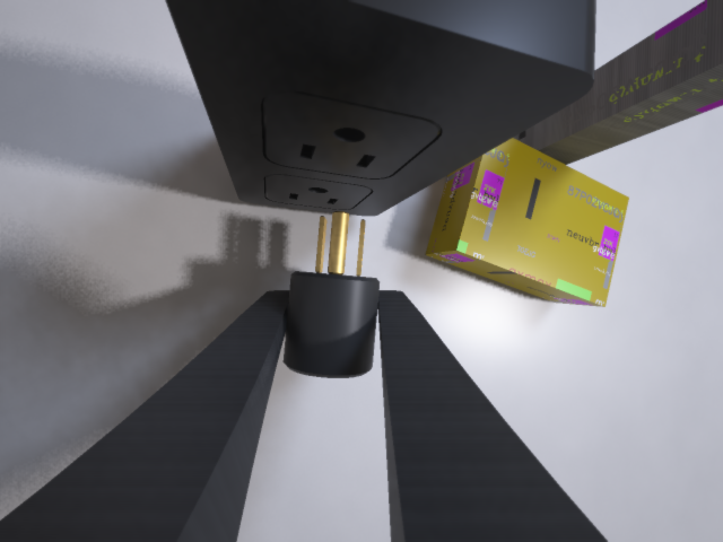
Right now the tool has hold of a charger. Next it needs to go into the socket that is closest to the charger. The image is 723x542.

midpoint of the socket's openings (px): x=315, y=195
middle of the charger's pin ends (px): x=342, y=216
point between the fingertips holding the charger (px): x=335, y=295
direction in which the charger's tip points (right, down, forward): [0.09, -1.00, 0.02]
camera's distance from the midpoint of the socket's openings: 10.6 cm
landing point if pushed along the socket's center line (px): x=343, y=193
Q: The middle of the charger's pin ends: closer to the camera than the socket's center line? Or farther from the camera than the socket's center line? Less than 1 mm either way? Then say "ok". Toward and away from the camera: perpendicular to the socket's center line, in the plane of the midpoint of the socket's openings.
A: closer
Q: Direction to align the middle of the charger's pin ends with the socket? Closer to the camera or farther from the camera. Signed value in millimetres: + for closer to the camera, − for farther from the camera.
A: -4.3
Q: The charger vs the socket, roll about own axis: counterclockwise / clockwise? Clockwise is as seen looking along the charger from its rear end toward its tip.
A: counterclockwise
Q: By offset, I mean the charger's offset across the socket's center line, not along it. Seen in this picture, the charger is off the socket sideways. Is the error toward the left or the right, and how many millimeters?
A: Toward the right, 8.7 mm
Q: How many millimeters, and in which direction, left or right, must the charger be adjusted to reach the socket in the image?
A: 8.7 mm, left
